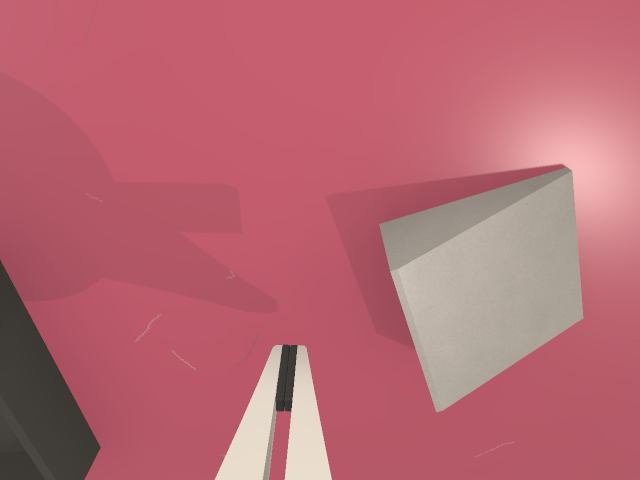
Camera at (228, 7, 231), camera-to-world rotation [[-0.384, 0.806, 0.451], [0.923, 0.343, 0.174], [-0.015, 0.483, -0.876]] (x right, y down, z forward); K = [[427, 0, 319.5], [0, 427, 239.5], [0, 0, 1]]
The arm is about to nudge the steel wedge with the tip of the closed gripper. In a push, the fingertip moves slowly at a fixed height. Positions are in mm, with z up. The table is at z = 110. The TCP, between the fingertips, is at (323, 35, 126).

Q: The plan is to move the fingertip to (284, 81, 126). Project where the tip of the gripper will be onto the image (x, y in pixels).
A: (477, 307)

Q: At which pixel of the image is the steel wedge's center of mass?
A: (469, 293)

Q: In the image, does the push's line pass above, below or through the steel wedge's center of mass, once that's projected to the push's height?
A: Through it

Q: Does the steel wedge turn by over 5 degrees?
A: No.
